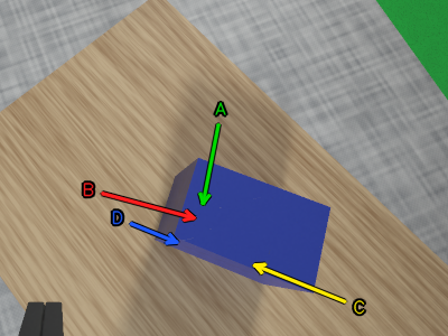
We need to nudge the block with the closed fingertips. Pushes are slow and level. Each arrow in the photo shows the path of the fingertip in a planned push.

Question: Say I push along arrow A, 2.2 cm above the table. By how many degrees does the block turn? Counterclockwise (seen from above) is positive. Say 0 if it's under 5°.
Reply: 37
